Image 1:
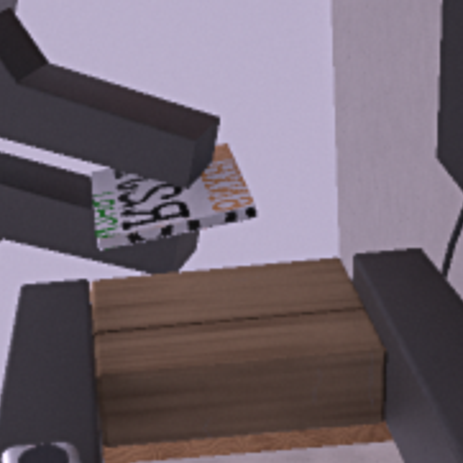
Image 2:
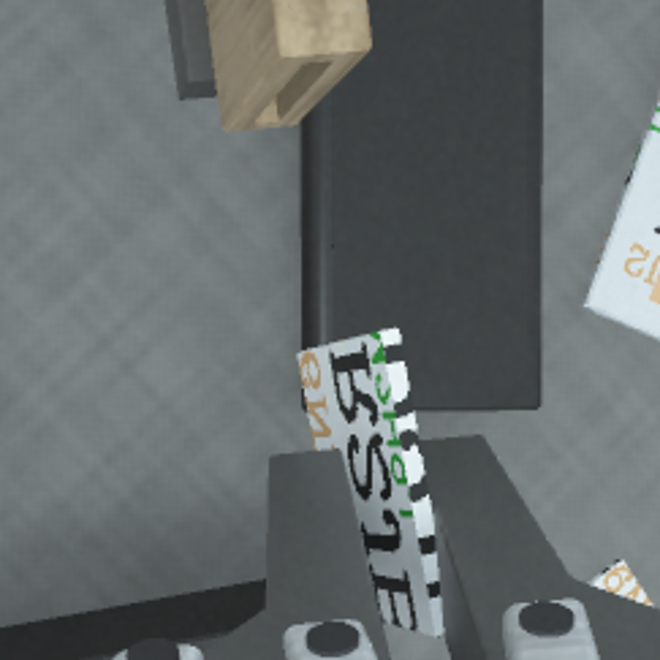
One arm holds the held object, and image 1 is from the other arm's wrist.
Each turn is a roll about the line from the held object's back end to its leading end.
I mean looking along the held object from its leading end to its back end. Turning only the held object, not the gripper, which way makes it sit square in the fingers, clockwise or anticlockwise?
Clockwise
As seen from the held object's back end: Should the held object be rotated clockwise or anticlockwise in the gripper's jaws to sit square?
Anticlockwise
